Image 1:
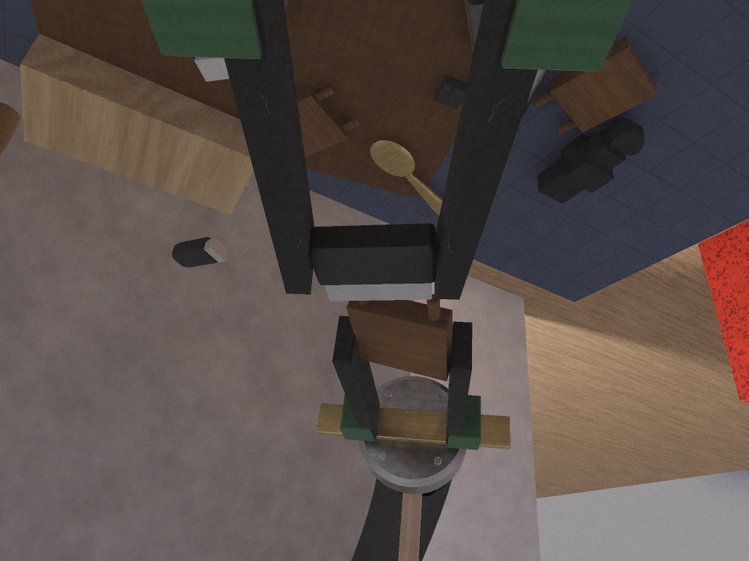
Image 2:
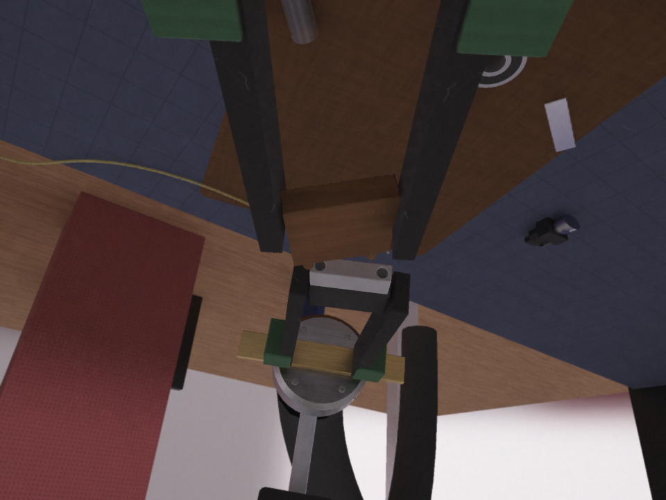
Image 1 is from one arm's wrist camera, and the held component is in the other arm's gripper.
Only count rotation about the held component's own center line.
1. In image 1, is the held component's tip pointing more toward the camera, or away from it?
toward

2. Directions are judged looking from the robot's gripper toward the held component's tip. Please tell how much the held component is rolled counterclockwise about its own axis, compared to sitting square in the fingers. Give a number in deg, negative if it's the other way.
+12

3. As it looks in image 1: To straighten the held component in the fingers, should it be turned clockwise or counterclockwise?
counterclockwise
